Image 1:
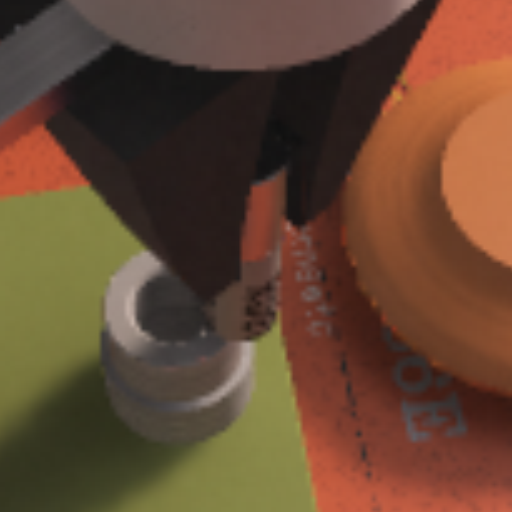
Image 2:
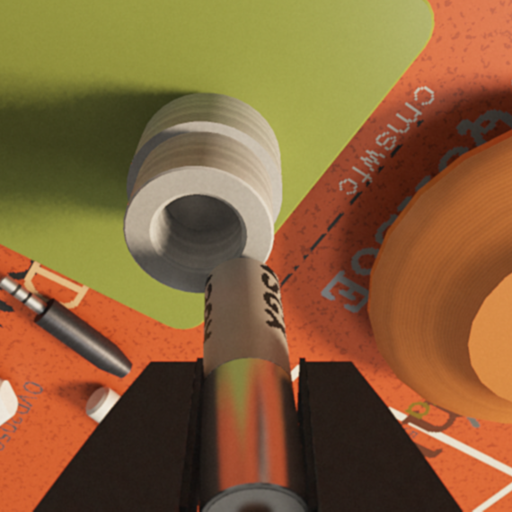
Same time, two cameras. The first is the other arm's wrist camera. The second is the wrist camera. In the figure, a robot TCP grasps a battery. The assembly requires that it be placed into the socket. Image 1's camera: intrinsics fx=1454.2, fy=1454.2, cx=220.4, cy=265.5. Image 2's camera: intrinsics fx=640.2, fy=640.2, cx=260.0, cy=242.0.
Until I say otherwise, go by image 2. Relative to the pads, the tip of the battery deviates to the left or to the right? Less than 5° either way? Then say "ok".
ok
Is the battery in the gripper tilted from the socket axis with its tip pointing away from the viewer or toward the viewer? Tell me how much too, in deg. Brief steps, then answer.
If it were straight, the battery would be seen about 37° from end-on
It's seen about 36° from end-on
Its tail end leans 37 - 36 = 1° toward the viewer, so its tip points away from the viewer
Final answer: away, 1°
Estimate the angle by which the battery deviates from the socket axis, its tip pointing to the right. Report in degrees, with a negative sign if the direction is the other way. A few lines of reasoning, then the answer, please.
Tip at [242, 287]
30 mm back along its center line: [248, 403]
If it were straight, that would be at [237, 405]
The difference has a component of 10.8 px to the right
At about 6.53 px/mm, that's 10.8 / 6.53 = 1.7 mm
Its tail end leans asin(1.7 / 30) = 3° that way, so its tip points to the left
Final answer: -3
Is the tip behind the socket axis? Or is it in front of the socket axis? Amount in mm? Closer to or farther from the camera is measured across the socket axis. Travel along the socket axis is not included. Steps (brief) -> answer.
Image 2: tip at [242, 287], socket at [198, 234]
Image 1: tip at [240, 312], socket at [172, 304]
Let g be the gap along the axis, d the offset away from image 2's camera, and s the offset to the right in image 2
s ≈ 9.1 mm
In image 2 it looks 8.7 mm out along the axis: 0.54 g + 0.84 d - 0.06 s = 8.7
In image 1 it looks -2.8 mm out along the axis: 0.5 g - 0.75 d + 0.44 s = -2.8
Solving: g = 1.5 mm, d = 10.1 mm
Final answer: behind, 10.1 mm
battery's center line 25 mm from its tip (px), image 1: [243, 237]
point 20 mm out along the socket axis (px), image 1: [167, 250]
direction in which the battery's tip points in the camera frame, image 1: [-0.01, 0.56, 0.83]
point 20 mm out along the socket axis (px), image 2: [188, 302]
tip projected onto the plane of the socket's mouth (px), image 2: [242, 282]
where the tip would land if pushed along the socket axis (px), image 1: [240, 315]
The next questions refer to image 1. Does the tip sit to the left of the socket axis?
no
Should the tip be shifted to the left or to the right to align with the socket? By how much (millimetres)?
left, 13.1 mm
